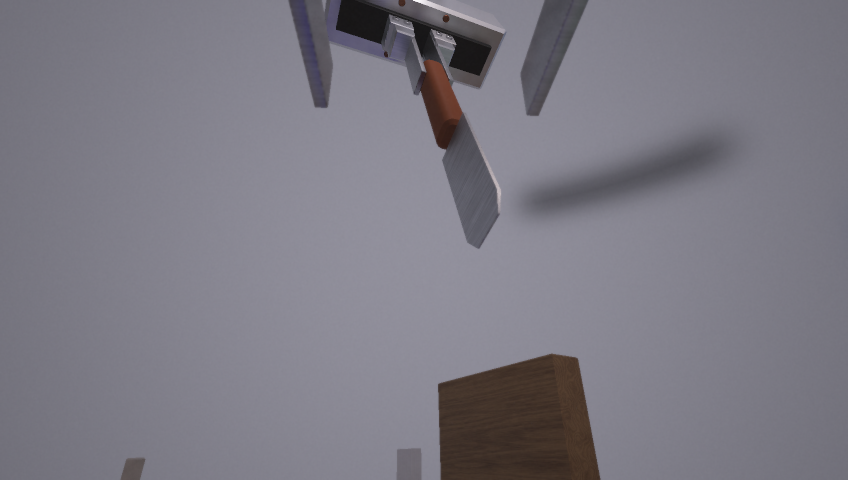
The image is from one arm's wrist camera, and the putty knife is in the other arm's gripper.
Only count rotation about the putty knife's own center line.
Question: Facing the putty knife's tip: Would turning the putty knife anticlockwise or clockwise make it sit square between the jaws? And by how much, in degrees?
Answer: 0 degrees
